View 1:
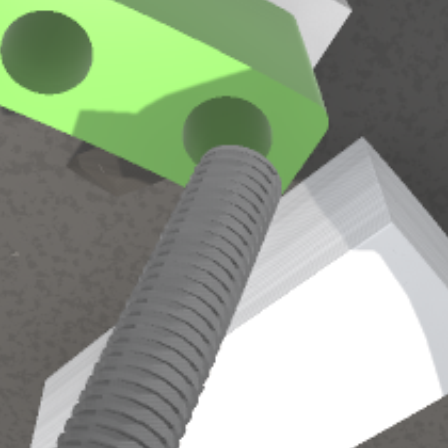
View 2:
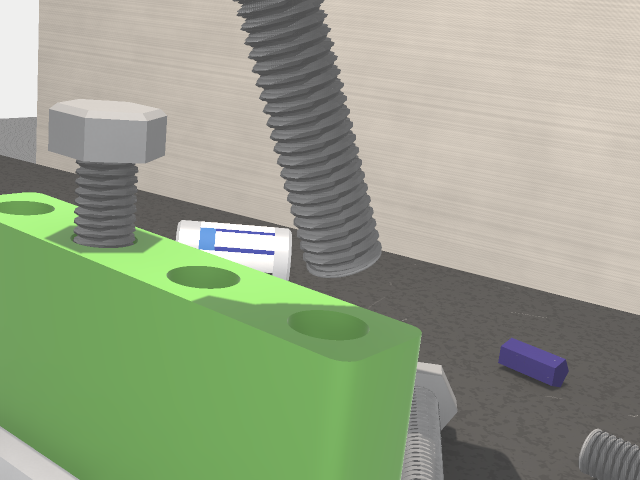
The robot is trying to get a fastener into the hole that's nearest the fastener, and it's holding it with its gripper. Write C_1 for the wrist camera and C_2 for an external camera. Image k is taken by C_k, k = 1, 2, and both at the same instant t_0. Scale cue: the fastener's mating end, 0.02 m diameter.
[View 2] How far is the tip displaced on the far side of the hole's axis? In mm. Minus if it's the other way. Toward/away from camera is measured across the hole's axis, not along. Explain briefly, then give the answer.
View 2: tip at (344, 260), hole at (328, 324)
View 1: tip at (240, 177), hole at (227, 136)
Let g be the gap along the axis, d the offset away from view 2's camera, and s the offset to the right in view 2
s ≈ 2.3 mm
In view 2 it looks 16.3 mm out along the axis: 0.94 g + 0.35 d = 16.3
In view 1 it looks 9.2 mm out along the axis: 0.43 g - 0.9 d - 0.06 s = 9.2
Solving: g = 18.0 mm, d = -1.8 mm
Answer: -1.8

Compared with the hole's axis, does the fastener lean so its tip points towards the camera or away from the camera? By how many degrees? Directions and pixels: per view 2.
10° away

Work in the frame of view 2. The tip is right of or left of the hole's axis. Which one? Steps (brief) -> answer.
Tip at (344, 260), hole at (328, 324)
Gap along the axis ≈ 18.0 mm
Pushed straight in, it lands at (336, 327)
Its miss has a component of 8.8 px right
Scale that way ≈ 3.9 px/mm
Offset = 8.8 / 3.9 = 2.3 mm
Answer: Right

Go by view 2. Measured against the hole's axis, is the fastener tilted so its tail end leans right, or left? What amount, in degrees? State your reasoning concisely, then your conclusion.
Tip at (344, 260)
50 mm back along its center line: (295, 66)
If it were straight, that would be at (368, 57)
The difference has a component of 70.2 px left
At about 4.33 px/mm, that's 70.2 / 4.33 = 16.2 mm
Its tail end leans asin(16.2 / 50) = 19° that way, so its tip points right
Answer: 19° left
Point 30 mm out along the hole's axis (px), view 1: (230, 198)
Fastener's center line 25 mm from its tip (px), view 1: (206, 253)
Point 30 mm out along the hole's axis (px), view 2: (341, 211)
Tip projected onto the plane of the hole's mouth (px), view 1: (237, 142)
